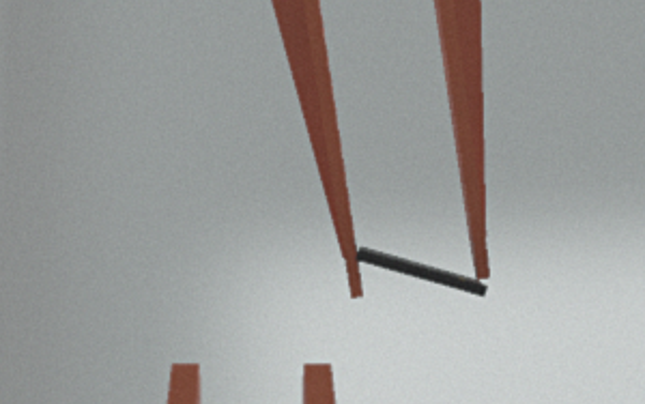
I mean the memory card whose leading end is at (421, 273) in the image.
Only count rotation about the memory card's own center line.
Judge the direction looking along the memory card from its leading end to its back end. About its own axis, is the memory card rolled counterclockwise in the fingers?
no
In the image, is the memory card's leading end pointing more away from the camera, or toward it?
toward
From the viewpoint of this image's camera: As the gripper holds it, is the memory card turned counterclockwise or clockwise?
clockwise
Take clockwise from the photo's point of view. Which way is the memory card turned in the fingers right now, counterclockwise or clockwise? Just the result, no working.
clockwise
